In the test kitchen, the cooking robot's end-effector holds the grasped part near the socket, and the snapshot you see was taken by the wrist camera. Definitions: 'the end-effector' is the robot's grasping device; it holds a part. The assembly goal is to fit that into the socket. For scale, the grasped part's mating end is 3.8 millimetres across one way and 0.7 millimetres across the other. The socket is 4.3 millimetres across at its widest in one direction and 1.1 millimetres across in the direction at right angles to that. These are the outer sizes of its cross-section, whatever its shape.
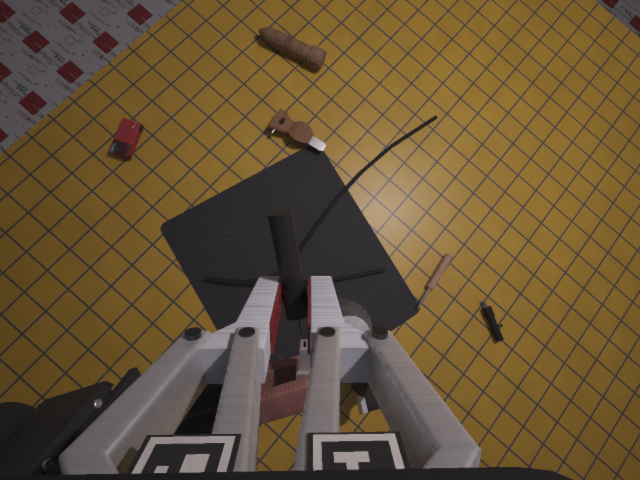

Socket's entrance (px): (304, 344)
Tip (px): (302, 333)
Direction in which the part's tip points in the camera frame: [0.14, 0.94, 0.30]
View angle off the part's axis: 57.3 degrees
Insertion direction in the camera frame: [-0.01, 0.96, 0.29]
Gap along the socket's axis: 7.2 mm
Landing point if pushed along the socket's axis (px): (302, 347)
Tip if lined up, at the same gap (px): (304, 330)
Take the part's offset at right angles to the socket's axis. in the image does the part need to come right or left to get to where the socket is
right
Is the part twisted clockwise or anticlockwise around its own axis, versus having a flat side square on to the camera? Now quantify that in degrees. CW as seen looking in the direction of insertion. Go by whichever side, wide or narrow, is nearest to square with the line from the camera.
Can't tell exactly from this view: probably between 35.0 degrees clockwise and 11.0 degrees anticlockwise. A closer look or another angle would help.
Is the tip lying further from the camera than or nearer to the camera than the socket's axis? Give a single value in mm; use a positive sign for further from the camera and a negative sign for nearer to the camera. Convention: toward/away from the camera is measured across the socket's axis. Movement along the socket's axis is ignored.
-2.4
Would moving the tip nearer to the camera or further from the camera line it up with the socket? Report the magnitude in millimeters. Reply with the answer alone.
2.4 mm further
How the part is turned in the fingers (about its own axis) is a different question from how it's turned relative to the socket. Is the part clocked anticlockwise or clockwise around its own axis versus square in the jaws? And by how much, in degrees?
Unclear from this view: somewhere between 14.0 degrees clockwise and 32.0 degrees anticlockwise. A closer look or another angle would help.
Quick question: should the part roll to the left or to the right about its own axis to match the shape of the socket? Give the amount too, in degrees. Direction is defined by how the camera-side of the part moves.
Hard to tell from this view: somewhere between 20.0 degrees left and 26.0 degrees right. I'd look again from closer, or from another side.
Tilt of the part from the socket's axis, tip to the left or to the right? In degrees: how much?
9.0 degrees right
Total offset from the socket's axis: 2.7 mm
